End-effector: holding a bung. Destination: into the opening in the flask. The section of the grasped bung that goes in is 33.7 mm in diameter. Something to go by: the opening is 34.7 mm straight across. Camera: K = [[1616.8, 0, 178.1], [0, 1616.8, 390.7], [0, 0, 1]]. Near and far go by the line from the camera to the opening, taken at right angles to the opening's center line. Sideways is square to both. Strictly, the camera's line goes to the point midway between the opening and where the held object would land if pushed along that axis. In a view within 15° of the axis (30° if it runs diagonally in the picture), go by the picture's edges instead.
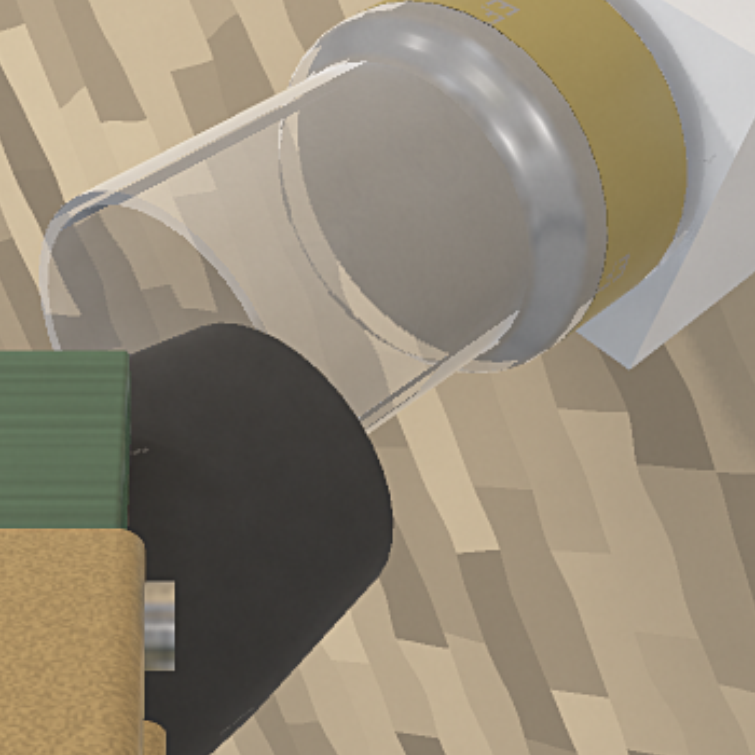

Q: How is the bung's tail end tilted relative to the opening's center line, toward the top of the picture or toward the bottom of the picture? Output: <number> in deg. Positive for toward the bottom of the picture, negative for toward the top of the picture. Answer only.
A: 0
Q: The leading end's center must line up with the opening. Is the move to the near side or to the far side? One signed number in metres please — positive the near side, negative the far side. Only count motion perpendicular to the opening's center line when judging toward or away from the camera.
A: -0.016
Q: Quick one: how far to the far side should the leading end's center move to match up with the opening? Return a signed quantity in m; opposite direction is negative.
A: +0.016
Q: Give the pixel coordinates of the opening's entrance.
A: (158, 359)
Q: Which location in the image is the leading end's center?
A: (271, 463)
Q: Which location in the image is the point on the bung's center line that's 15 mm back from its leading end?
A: (156, 542)
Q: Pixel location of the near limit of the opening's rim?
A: (238, 300)
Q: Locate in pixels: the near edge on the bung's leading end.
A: (356, 416)
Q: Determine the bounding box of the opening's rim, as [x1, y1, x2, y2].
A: [48, 204, 280, 505]
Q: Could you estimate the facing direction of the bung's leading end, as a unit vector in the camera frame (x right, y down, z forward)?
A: [0.70, -0.44, 0.56]
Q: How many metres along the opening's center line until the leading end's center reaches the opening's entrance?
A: 0.006 m
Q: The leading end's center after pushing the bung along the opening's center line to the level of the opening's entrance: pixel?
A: (317, 431)
